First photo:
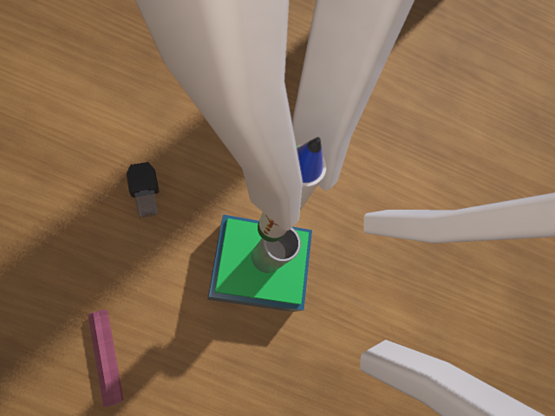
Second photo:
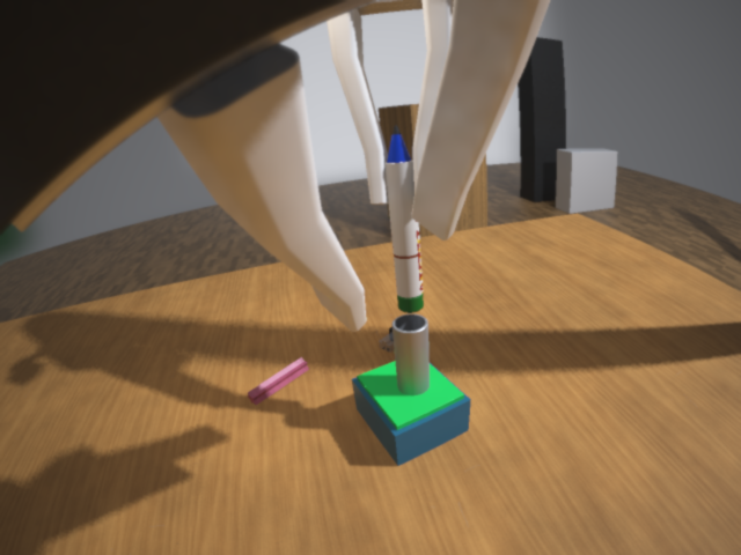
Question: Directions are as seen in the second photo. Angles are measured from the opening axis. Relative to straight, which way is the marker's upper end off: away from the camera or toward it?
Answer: Its upper end is off away from the camera.
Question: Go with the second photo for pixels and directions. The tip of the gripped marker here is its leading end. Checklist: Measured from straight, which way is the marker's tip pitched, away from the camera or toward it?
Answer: The tip is pitched 3° toward the camera.
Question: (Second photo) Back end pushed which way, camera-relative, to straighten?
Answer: Toward the camera.
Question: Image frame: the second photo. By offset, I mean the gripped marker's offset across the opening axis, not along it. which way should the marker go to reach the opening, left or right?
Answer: left
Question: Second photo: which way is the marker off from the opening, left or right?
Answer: right
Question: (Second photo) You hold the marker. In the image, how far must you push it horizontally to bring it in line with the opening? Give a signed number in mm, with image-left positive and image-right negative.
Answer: +1.0 mm
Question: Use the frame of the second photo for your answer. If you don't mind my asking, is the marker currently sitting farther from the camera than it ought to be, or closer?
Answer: farther
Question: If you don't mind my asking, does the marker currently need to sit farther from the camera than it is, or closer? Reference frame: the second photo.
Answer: closer
